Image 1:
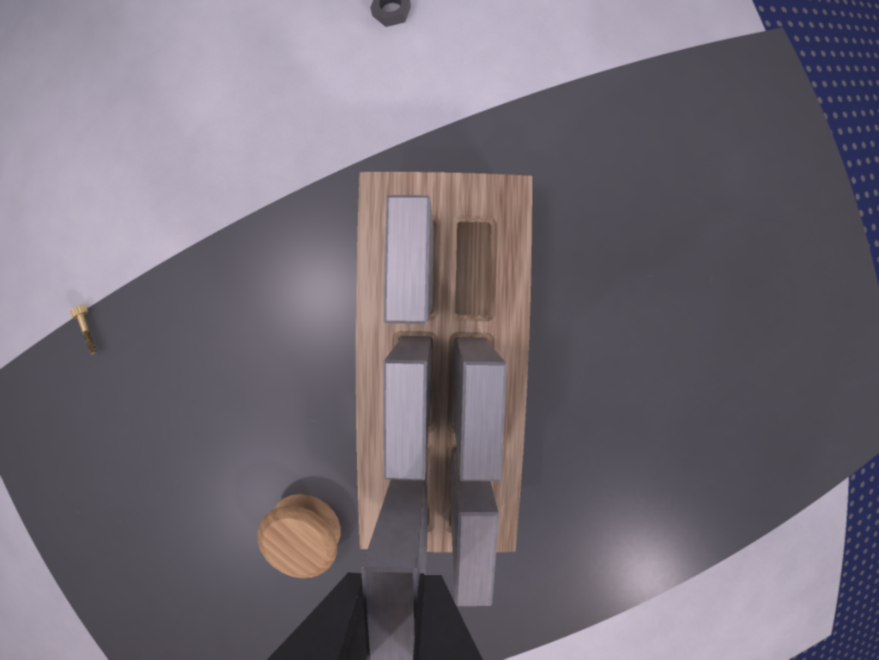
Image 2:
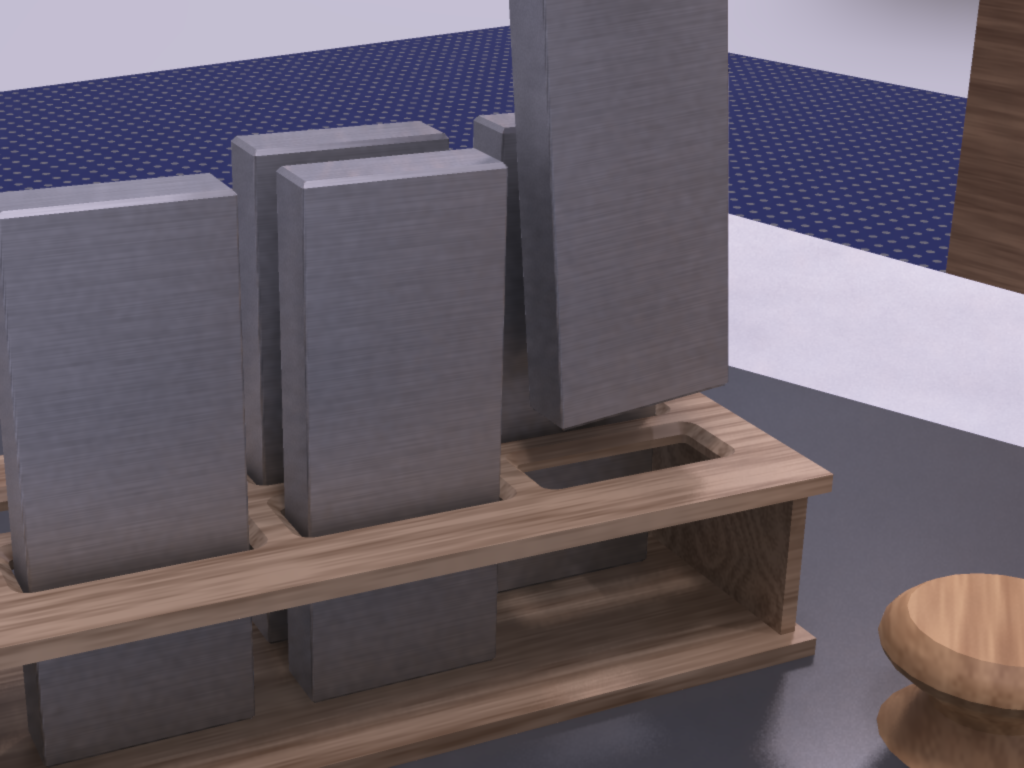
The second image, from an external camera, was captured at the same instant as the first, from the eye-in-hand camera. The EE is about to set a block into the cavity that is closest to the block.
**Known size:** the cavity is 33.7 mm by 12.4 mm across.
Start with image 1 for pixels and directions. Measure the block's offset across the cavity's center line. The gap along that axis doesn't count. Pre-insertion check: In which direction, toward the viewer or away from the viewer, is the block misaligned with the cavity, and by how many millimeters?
Away from the viewer, 1.2 mm
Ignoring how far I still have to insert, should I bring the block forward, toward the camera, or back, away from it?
I should bring it forward.
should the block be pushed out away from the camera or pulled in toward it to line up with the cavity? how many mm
pulled in toward the camera, 1.2 mm
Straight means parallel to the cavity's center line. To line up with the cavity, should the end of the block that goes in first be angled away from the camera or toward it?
toward
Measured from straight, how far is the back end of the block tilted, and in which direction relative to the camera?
5.0°, toward the camera
